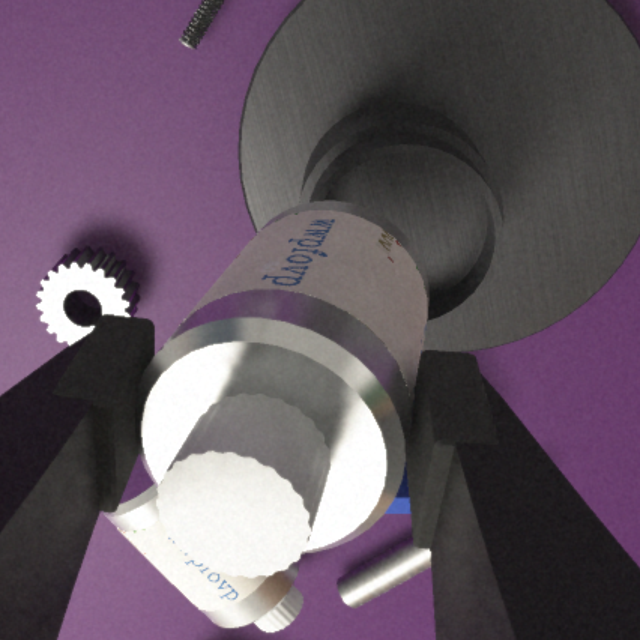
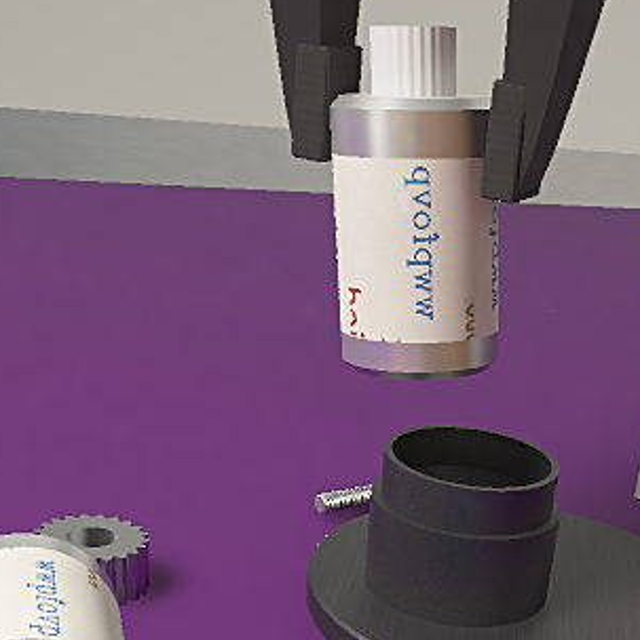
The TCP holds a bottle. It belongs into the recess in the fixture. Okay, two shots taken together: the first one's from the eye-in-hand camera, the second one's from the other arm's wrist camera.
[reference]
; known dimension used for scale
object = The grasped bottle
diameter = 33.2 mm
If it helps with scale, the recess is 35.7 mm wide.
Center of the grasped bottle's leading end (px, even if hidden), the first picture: [334, 289]
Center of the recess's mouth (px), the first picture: [404, 242]
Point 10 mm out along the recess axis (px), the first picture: [408, 261]
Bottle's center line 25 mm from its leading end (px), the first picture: [306, 352]
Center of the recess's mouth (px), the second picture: [472, 456]
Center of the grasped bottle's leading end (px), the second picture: [421, 365]
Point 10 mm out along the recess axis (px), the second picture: [478, 412]
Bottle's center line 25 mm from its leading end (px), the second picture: [418, 242]
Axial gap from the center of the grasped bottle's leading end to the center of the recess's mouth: 18.2 mm
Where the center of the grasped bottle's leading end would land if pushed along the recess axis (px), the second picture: [412, 445]
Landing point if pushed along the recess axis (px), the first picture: [335, 251]
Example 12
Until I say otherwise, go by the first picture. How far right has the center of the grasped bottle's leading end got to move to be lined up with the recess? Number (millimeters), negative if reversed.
+13.5
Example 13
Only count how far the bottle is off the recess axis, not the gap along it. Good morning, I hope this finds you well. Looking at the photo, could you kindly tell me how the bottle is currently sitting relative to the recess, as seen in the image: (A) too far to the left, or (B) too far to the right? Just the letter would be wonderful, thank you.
A
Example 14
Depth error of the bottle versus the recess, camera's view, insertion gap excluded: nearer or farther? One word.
farther
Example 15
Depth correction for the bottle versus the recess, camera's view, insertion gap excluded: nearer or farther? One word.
nearer
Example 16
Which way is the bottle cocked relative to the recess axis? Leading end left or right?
Right
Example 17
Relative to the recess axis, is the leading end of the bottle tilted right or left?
Right
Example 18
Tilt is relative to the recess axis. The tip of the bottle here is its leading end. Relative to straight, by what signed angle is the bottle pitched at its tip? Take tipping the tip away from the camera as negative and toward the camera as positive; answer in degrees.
-3°
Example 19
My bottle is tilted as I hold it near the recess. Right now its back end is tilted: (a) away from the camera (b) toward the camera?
b
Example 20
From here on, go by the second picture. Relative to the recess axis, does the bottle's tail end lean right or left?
Left
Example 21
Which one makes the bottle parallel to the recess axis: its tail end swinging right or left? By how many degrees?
8° right
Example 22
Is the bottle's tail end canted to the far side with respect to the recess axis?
Yes
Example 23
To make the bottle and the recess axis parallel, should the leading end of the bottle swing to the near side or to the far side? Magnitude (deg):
5° to the far side
